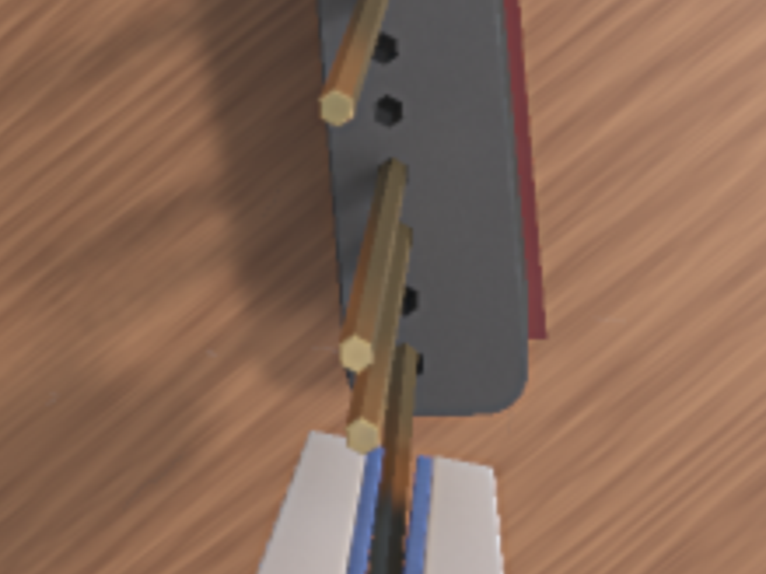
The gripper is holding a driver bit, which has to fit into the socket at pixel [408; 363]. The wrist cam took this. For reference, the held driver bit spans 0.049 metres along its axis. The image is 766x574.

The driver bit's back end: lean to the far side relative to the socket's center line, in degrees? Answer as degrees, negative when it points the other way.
-0.4
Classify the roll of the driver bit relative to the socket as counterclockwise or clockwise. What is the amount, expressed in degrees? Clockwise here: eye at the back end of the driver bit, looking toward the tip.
Can't tell exactly from this view: somewhere between 34.0 degrees clockwise and 6.0 degrees clockwise. I'd look again from closer, or from another side.
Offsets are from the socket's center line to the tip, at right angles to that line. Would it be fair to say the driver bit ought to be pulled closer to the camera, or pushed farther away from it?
pushed
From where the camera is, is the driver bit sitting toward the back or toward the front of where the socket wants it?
front
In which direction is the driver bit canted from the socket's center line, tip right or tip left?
Left
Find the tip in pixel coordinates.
x=404, y=356
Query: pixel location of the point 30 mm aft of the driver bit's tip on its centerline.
x=390, y=507
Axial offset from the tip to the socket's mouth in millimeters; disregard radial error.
5.4 mm
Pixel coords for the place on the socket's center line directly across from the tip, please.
x=405, y=386
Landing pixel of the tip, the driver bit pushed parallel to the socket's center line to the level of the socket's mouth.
x=407, y=334
